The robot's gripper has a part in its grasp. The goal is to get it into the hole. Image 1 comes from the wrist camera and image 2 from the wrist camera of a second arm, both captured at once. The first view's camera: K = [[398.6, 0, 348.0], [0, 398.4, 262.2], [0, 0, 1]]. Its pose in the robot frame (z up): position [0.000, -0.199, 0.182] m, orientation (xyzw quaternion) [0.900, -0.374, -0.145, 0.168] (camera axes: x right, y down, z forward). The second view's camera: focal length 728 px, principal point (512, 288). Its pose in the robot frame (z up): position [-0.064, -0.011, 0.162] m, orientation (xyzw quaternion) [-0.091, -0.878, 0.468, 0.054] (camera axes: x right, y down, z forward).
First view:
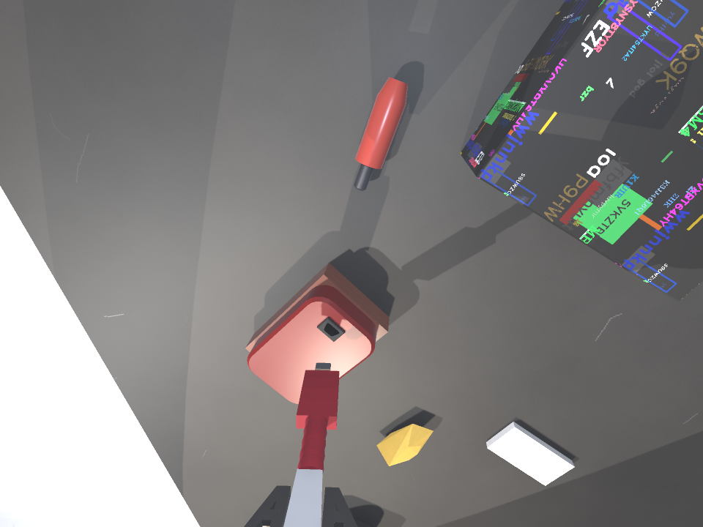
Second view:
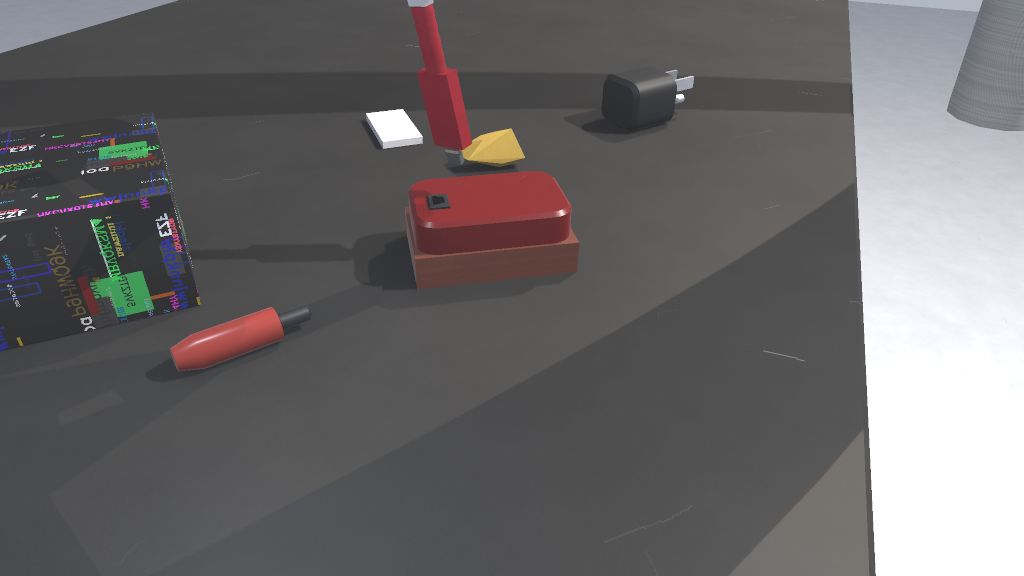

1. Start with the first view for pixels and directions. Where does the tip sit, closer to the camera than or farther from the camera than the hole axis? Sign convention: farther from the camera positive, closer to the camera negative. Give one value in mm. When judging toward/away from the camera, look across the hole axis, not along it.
10.1
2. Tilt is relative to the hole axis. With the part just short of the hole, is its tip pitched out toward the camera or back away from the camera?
Back away from the camera
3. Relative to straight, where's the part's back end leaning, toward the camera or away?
It's leaning toward the camera.
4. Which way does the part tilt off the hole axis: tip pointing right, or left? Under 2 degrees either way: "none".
left
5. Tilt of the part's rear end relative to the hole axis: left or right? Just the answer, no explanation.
right
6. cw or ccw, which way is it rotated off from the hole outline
ccw
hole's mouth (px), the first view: (330, 330)
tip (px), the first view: (323, 366)
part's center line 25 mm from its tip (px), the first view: (318, 405)
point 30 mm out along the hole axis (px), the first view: (316, 377)
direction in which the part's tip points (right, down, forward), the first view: [0.01, -0.30, 0.95]
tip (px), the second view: (457, 162)
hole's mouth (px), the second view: (438, 200)
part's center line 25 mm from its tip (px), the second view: (442, 96)
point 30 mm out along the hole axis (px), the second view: (434, 120)
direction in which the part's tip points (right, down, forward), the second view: [0.16, 0.80, 0.57]
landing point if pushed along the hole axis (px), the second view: (458, 190)
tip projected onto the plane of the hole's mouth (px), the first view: (328, 349)
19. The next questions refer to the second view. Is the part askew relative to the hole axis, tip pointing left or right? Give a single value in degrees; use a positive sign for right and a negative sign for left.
10
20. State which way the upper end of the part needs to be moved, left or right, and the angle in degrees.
Right, 10 degrees
